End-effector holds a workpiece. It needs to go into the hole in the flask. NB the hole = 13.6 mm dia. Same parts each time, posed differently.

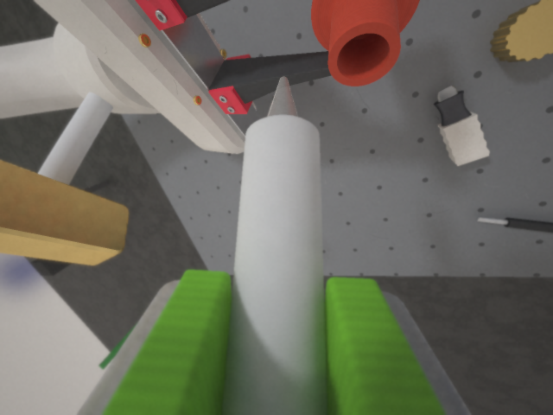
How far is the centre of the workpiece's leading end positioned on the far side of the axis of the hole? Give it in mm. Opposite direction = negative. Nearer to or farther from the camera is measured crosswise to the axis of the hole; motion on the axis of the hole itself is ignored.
0.4
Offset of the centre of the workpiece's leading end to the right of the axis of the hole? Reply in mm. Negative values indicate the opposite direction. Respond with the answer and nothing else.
-21.4
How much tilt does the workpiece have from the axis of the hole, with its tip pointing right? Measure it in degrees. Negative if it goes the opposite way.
-5.7
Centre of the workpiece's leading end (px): [283, 79]
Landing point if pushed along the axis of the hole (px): [286, 62]
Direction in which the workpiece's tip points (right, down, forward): [0.05, -0.95, 0.30]
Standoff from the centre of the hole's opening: 7.3 mm

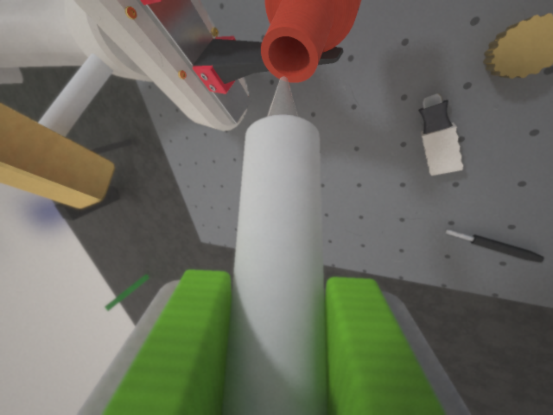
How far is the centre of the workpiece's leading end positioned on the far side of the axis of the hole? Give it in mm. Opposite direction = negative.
-2.7
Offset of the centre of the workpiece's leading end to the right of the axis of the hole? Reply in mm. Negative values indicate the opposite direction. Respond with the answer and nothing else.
1.1
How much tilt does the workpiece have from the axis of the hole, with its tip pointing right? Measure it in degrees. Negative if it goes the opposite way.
-16.1
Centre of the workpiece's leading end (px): [283, 79]
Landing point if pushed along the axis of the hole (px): [294, 52]
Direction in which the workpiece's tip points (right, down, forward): [0.05, -0.95, 0.30]
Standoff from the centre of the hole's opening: 10.9 mm
